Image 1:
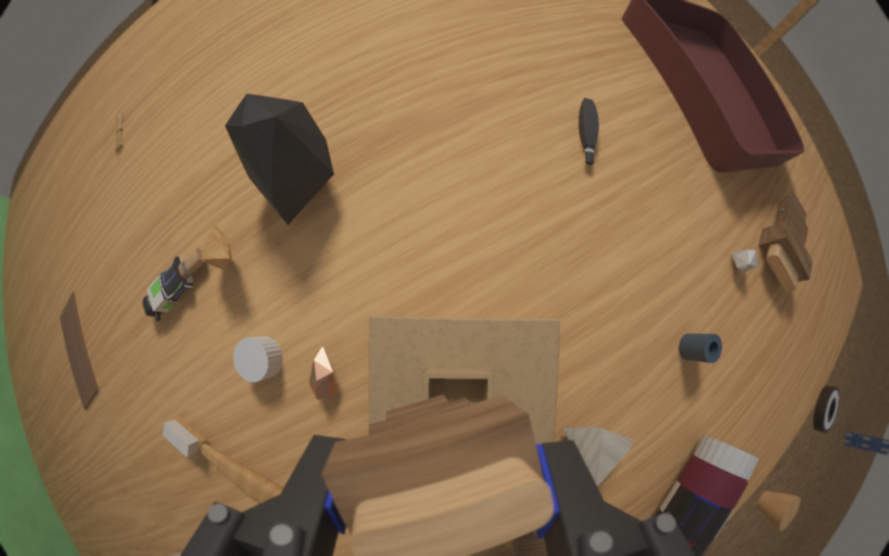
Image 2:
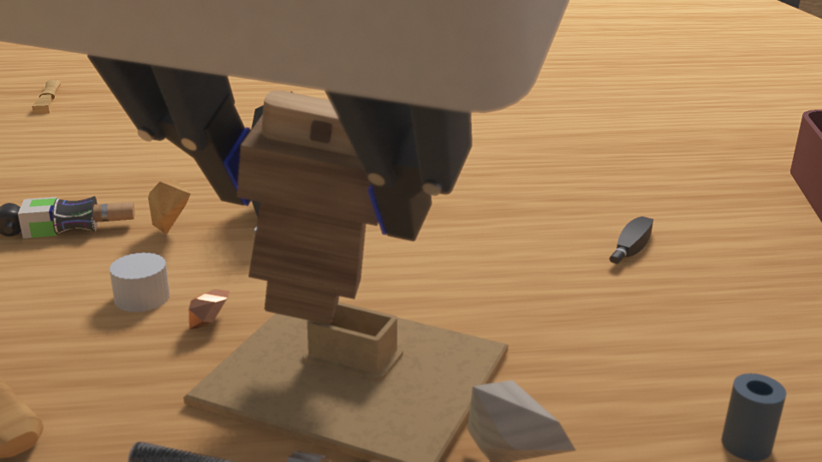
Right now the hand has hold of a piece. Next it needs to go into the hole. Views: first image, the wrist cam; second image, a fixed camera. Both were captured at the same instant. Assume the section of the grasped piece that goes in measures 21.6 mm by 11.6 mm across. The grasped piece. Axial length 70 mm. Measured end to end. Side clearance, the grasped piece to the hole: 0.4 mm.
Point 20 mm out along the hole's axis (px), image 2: (351, 265)
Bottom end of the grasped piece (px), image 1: (419, 416)
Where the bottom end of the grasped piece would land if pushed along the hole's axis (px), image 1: (420, 412)
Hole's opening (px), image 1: (458, 394)
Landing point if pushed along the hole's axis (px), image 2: (302, 321)
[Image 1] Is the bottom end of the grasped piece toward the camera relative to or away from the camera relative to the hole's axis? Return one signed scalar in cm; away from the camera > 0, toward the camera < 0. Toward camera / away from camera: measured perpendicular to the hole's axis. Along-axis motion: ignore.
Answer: 0.86
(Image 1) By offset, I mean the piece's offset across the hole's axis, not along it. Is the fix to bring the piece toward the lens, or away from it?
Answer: Toward the lens, 8.6 mm.
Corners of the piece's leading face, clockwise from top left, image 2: (274, 292), (336, 305), (329, 324), (265, 311)
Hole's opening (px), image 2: (352, 319)
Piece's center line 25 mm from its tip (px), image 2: (310, 242)
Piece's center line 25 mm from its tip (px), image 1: (426, 441)
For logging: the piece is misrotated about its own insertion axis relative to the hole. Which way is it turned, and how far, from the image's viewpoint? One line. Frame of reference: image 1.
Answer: counterclockwise 17 degrees
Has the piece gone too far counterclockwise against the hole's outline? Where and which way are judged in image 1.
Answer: Yes
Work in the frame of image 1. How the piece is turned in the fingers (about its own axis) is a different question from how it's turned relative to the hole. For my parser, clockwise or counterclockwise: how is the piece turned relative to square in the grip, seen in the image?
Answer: counterclockwise
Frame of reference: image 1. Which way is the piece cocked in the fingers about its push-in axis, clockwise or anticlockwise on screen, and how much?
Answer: anticlockwise, 17°
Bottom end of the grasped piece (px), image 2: (301, 308)
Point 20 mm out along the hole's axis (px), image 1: (460, 408)
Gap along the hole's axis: 0.48 cm
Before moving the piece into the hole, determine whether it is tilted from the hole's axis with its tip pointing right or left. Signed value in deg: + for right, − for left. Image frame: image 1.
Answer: -10
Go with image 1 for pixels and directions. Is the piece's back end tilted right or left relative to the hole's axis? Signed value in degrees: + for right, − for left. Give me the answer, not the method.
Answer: 10
